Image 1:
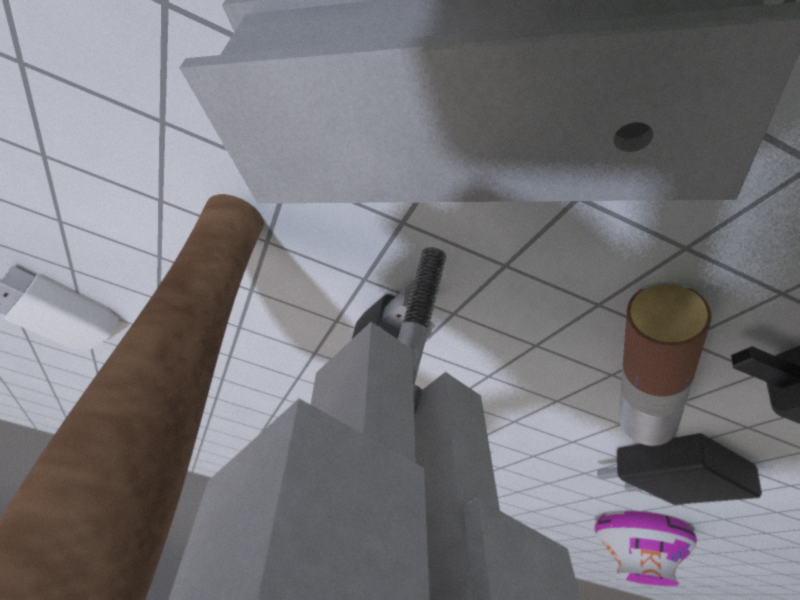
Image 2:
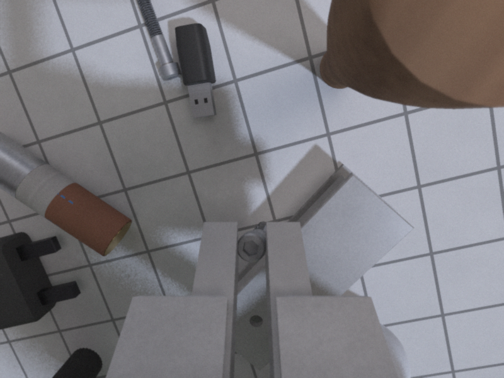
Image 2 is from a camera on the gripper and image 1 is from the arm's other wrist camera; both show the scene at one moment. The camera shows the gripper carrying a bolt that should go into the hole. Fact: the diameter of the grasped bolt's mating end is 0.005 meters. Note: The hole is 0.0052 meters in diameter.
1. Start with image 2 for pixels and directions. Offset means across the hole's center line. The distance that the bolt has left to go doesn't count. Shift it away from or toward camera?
Away
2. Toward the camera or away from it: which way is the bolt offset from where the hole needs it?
Toward
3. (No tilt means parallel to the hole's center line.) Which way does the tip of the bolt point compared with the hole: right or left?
Right
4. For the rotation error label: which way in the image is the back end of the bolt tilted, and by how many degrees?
Left, 4°
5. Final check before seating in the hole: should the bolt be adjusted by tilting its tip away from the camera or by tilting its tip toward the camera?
It should be adjusted by tilting its tip 10° toward the camera.
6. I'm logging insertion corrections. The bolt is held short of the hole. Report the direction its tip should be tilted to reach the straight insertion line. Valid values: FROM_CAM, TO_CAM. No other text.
TO_CAM
